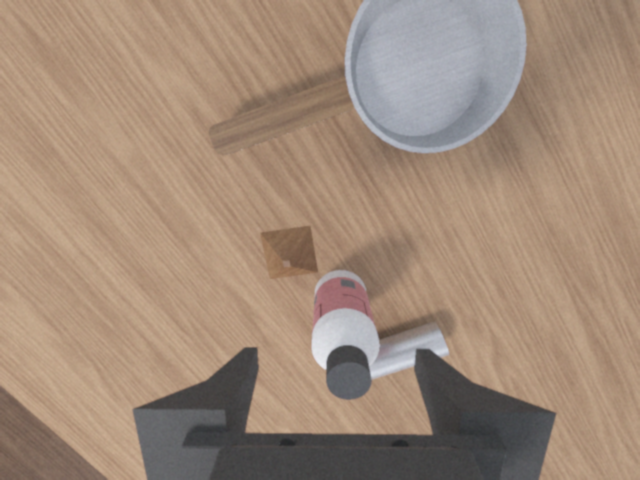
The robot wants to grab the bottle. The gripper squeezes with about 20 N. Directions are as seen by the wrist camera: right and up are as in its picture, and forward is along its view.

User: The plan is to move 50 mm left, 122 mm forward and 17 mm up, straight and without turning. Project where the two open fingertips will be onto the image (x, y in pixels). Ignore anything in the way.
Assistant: (224, 286) and (314, 286)

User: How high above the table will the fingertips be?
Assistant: 34 mm

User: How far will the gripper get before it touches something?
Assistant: About 86 mm

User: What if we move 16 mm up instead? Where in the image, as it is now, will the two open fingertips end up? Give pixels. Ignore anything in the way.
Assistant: (258, 323) and (414, 324)

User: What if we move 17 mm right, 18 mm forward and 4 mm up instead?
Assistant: (297, 339) and (438, 340)
